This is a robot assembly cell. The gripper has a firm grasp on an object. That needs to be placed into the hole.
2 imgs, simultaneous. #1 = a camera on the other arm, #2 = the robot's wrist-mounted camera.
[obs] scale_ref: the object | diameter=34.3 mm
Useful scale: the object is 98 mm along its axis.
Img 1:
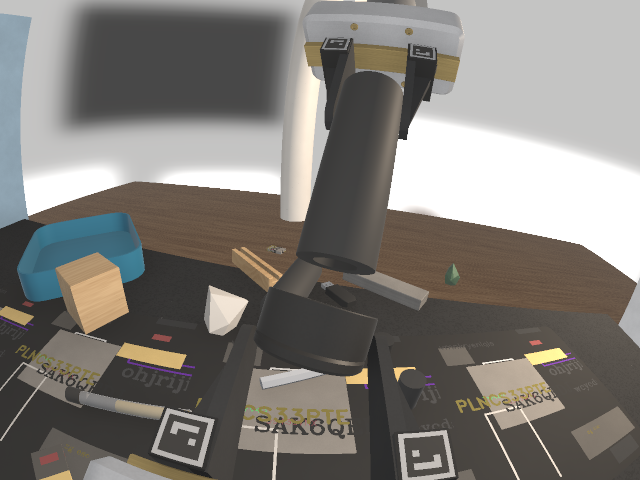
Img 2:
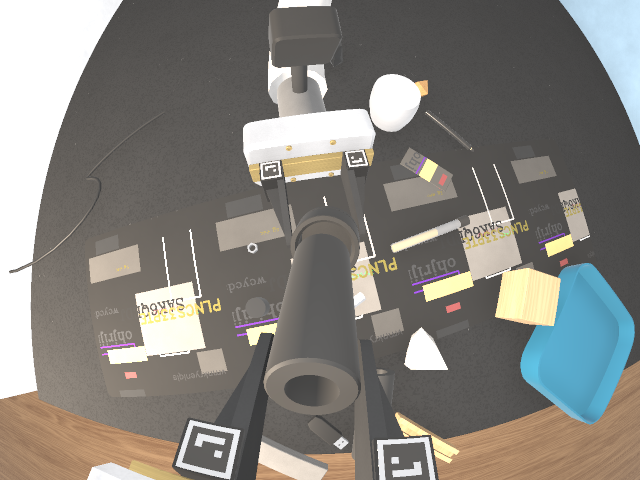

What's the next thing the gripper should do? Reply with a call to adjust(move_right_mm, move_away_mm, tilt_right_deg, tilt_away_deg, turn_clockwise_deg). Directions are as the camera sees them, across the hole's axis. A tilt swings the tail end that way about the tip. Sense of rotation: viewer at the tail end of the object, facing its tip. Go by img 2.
adjust(0.1, 0.6, -4, -2, 0)
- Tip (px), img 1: (335, 264)
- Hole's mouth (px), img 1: (323, 303)
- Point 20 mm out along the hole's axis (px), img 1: (337, 257)
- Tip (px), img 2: (322, 259)
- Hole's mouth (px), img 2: (324, 248)
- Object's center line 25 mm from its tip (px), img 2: (320, 280)
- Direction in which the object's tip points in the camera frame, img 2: [0.04, -0.42, 0.91]
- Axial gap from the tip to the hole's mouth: 17 mm
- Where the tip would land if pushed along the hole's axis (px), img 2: (324, 248)
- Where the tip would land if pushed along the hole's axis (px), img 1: (323, 303)
